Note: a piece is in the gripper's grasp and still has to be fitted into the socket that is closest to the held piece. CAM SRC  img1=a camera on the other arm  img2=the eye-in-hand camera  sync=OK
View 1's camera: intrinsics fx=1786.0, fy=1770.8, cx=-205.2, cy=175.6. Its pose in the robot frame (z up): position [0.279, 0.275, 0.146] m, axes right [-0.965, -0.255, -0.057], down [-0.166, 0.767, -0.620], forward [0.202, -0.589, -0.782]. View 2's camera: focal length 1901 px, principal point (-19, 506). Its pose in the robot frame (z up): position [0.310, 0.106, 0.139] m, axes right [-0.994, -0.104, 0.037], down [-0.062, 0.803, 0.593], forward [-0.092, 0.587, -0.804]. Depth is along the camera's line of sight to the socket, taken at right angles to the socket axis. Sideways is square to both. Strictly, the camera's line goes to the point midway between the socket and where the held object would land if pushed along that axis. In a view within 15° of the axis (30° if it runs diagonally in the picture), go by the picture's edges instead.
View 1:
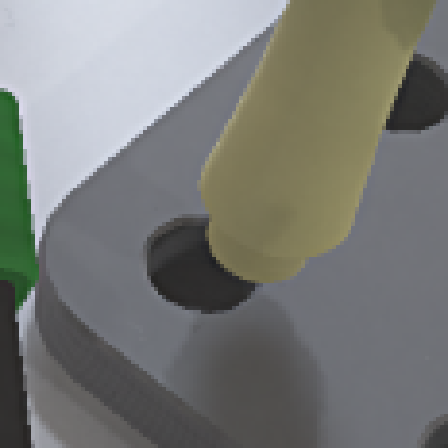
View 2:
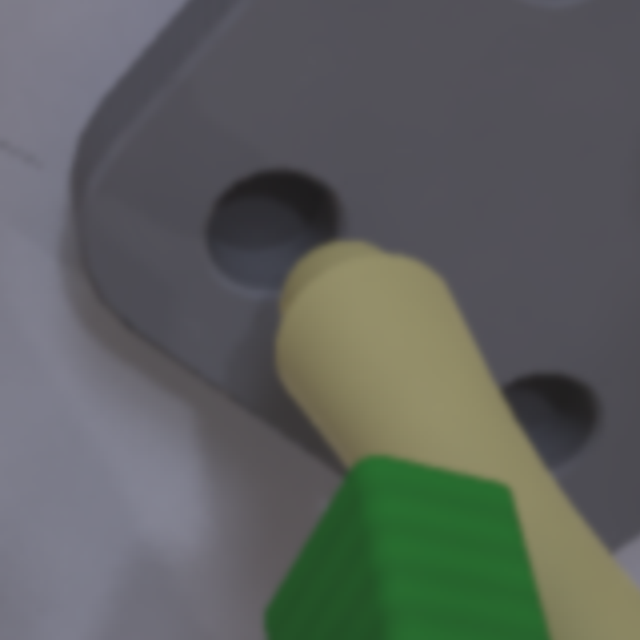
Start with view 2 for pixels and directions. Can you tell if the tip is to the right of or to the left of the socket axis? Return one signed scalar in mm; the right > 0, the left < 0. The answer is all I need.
+3.1
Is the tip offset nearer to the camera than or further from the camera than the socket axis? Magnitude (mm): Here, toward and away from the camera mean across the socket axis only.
Further, 3.1 mm
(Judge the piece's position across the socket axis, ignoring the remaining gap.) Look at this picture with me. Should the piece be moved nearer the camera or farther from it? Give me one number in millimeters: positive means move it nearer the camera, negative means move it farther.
+3.1 mm
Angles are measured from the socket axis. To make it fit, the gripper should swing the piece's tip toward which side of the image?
Right
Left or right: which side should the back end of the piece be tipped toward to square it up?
Left
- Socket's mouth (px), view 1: (202, 264)
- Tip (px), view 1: (256, 244)
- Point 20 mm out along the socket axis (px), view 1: (231, 127)
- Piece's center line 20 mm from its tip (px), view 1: (320, 96)
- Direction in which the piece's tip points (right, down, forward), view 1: [-0.06, 0.63, 0.77]
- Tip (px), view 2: (337, 292)
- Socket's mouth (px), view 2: (273, 235)
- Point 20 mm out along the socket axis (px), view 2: (320, 374)
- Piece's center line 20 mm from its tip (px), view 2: (426, 434)
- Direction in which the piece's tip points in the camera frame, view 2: [-0.15, -0.56, 0.81]
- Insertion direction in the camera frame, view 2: [-0.04, -0.59, 0.80]
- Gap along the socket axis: 6.1 mm
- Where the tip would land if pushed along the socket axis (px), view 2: (322, 253)
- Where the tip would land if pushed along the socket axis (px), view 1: (246, 282)
